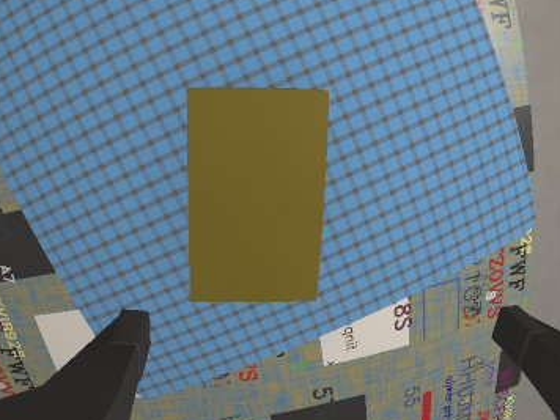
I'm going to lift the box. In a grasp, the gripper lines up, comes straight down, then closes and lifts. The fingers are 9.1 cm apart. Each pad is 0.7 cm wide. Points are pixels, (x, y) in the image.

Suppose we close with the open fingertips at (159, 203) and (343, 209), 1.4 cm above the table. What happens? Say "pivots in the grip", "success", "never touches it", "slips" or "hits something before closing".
success
